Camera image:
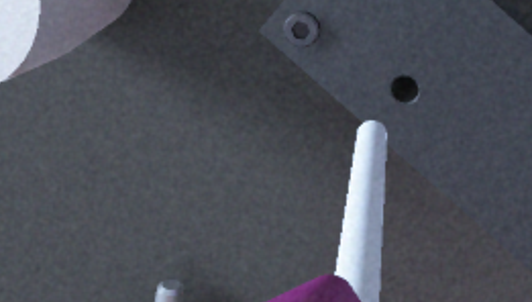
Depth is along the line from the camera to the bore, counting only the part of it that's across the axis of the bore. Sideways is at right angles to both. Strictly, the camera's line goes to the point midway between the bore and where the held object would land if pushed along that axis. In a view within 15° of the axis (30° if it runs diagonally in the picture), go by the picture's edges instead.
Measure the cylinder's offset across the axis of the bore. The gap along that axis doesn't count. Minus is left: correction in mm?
1.6 mm

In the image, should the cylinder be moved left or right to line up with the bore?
Right

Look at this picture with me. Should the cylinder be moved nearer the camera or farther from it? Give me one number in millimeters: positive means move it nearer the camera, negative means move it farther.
+2.0 mm

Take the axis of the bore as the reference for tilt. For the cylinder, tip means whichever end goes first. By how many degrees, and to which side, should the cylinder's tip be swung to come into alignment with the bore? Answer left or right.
8 degrees, right
